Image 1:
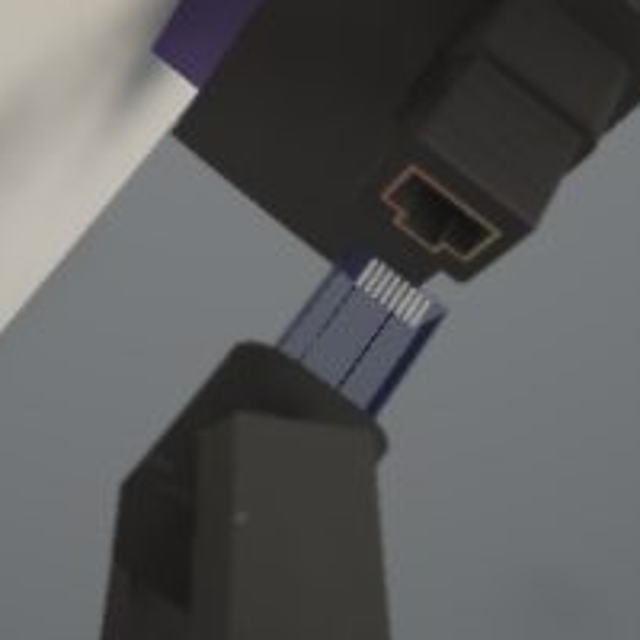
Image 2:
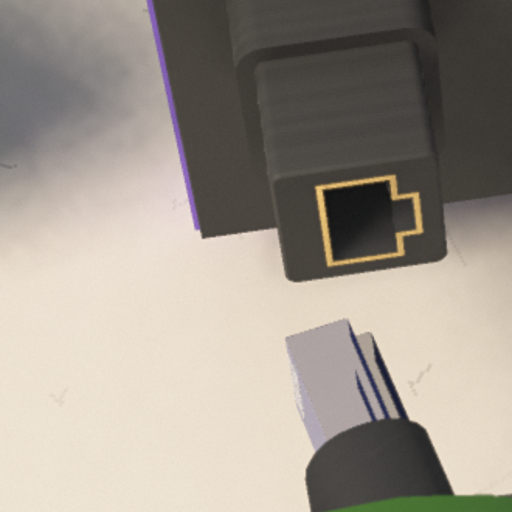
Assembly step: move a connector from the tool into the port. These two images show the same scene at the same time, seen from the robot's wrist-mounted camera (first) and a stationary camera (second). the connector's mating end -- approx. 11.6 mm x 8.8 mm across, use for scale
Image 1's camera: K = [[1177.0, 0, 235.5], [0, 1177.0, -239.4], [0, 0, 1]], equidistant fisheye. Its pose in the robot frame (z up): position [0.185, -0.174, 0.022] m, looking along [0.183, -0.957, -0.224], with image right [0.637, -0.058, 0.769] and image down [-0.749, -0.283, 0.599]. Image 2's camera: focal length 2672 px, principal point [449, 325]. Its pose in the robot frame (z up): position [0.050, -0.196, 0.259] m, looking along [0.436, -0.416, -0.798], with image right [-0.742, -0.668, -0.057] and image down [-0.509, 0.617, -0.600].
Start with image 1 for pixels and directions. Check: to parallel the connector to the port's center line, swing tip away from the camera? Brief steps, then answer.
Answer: If it were straight, the connector would be seen about 55° from end-on
It's seen about 67° from end-on
Its rear end leans 67 - 55 = 12° away from the camera, so its tip points towards the camera
Answer: yes
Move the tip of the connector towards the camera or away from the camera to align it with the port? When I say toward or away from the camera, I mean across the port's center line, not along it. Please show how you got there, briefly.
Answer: Image 1: tip at [393, 283], port at [439, 214]
Image 2: tip at [321, 361], port at [360, 221]
Let g be the gap along the axis, d the offset away from image 1's camera, and s the offset to the right in image 1
s ≈ -0.2 mm
In image 1 it looks 8.6 mm out along the axis: 0.78 g + 0.63 d = 8.6
In image 2 it looks -6.2 mm across the axis (right is positive): 0.98 d - 0.18 s = -6.2
Solving: g = 16.2 mm, d = -6.4 mm
Answer: away
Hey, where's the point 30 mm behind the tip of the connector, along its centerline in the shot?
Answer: [223, 512]
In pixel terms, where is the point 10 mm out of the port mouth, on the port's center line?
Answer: [402, 273]
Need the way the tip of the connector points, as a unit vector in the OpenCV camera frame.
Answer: [0.58, -0.53, 0.61]
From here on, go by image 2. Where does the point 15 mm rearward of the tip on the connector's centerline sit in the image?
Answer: [368, 474]
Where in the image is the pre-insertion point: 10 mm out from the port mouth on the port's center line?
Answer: [372, 295]
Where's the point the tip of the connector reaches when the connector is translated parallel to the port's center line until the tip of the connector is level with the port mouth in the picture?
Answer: [303, 238]
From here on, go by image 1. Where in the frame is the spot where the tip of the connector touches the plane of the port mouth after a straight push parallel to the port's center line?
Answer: [456, 184]
